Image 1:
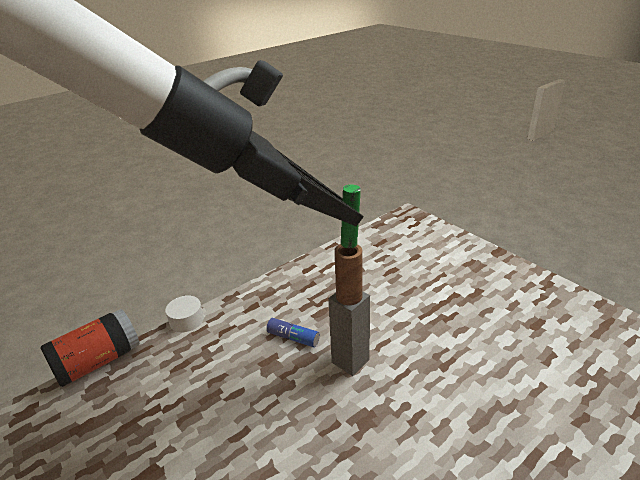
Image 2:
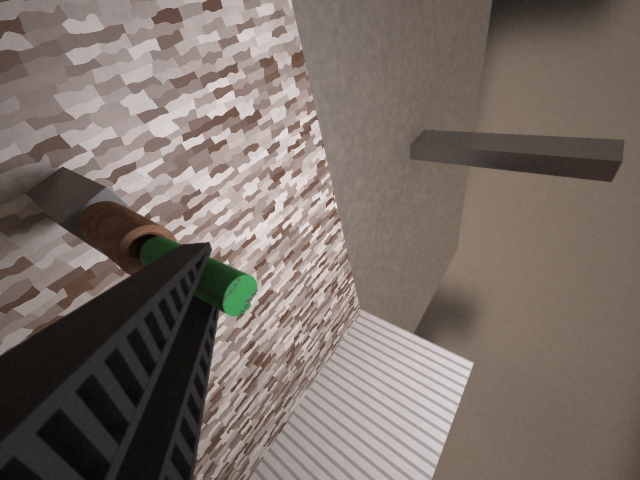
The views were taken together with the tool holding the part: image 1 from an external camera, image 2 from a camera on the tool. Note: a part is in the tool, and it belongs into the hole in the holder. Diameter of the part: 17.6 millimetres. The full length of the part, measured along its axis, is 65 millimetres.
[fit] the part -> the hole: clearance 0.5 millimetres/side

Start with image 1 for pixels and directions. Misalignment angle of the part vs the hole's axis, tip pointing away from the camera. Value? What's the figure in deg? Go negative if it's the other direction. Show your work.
Tip at x=348, y=243
50 mm back along its center line: x=351, y=201
If it were straight, that would be at x=348, y=202
The difference has a component of 0.7 px away from the camera
At about 0.5 px/mm, that's 0.7 / 0.5 = 1.4 mm
Its back end leans asin(1.4 / 50) = 2° that way, so its tip points towards the camera
Answer: -2
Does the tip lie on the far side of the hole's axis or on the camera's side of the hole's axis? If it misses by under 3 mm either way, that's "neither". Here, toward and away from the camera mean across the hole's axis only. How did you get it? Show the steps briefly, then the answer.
Image 1: tip at x=348, y=243, hole at x=348, y=250
Image 2: tip at x=157, y=252, hole at x=149, y=251
Let g be the gap along the axis, d the offset away from image 1's camera, and s the offset to the right in image 1
s ≈ 0.8 mm
In image 1 it looks 7.0 mm out along the axis: 0.82 g + 0.58 d = 7.0
In image 2 it looks 3.3 mm out along the axis: 0.48 g - 0.52 d + 0.71 s = 3.3
Solving: g = 7.4 mm, d = 1.6 mm
Answer: neither
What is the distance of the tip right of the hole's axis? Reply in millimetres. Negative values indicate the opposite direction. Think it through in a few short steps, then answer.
Tip at x=348, y=243, hole at x=348, y=250
Gap along the axis ≈ 7.4 mm
Pushed straight in, it lands at x=349, y=249
Its miss has a component of 0.7 px right
Scale that way ≈ 0.94 px/mm
Offset = 0.7 / 0.94 = 0.7 mm
Answer: 0.7
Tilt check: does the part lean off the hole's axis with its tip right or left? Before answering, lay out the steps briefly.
Tip at x=348, y=243
50 mm back along its center line: x=351, y=201
If it were straight, that would be at x=348, y=202
The difference has a component of 3.1 px right
At about 1.01 px/mm, that's 3.1 / 1.01 = 3.1 mm
Its back end leans asin(3.1 / 50) = 4° that way, so its tip points left
Answer: Left
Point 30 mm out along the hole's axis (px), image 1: x=347, y=226
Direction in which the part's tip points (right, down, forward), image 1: [-0.01, 0.84, 0.54]
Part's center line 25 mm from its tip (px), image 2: x=185, y=266
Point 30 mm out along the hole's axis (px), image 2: x=177, y=270
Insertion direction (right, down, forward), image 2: [-0.78, -0.27, 0.56]
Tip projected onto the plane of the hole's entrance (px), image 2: x=151, y=248
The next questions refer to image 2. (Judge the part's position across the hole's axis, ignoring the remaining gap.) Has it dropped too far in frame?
No
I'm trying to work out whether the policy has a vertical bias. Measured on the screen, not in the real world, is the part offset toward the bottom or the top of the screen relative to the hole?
Top
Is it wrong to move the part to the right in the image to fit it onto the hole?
Yes
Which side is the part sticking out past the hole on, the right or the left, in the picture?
right
